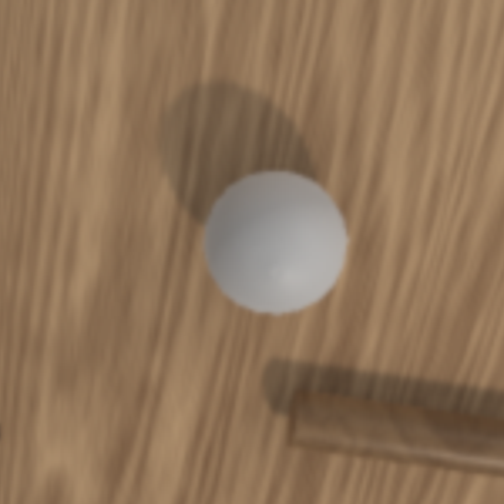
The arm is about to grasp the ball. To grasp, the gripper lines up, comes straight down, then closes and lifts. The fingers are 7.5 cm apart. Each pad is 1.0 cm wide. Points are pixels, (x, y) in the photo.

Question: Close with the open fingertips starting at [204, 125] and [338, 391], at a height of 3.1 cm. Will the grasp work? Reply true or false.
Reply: false
